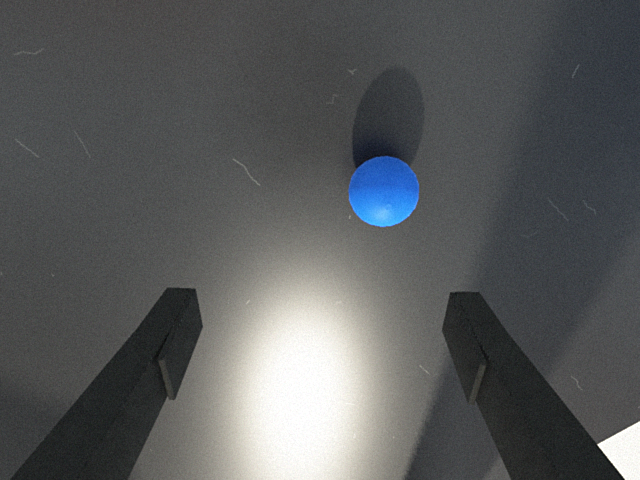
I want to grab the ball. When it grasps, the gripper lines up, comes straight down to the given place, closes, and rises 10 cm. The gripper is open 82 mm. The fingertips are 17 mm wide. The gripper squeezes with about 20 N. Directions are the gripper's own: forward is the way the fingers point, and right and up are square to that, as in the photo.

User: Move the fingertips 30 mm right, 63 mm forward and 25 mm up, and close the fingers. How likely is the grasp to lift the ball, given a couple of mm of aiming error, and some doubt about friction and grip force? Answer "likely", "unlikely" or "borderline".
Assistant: borderline

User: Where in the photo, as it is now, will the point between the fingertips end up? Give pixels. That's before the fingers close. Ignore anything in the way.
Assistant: (391, 171)

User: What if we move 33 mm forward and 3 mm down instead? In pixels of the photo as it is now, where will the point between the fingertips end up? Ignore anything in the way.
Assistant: (322, 261)

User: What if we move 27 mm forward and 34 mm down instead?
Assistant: (322, 328)

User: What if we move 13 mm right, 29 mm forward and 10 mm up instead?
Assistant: (355, 239)

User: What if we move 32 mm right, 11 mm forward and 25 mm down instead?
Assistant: (403, 340)

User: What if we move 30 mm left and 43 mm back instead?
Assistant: (198, 426)

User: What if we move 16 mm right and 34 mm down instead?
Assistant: (365, 378)

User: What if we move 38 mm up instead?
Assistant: (323, 206)

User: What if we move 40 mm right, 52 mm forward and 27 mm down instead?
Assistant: (405, 282)
